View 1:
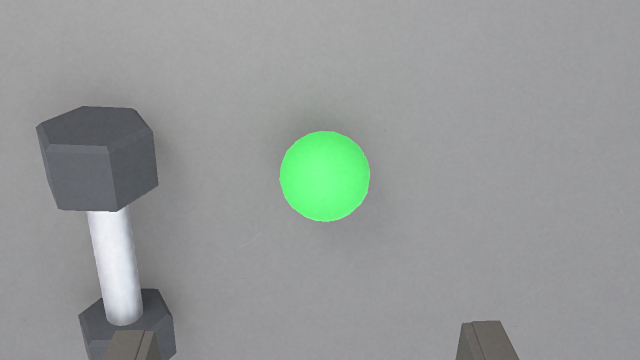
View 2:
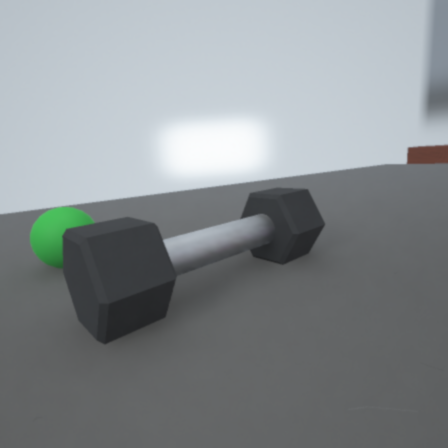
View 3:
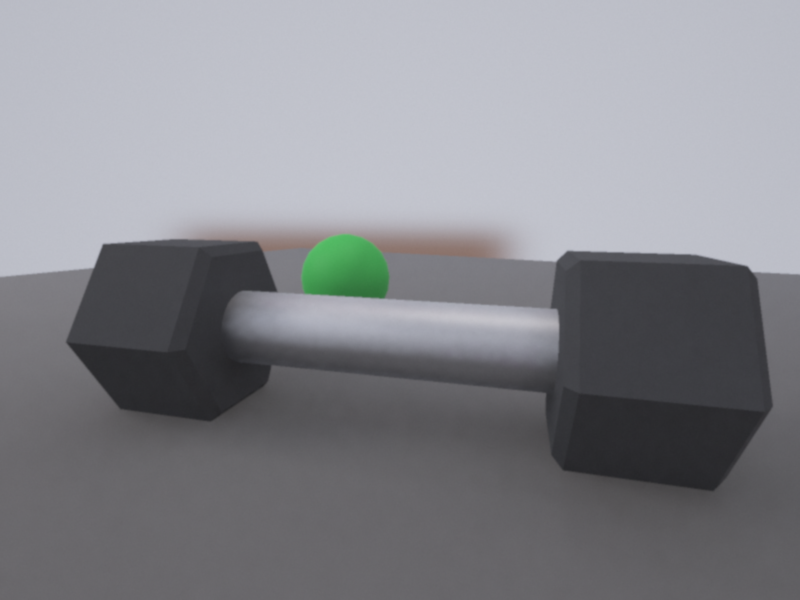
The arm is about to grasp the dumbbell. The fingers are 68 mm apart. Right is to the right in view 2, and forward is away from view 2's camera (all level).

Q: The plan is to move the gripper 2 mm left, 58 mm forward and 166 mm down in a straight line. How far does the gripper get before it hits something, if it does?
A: All the way
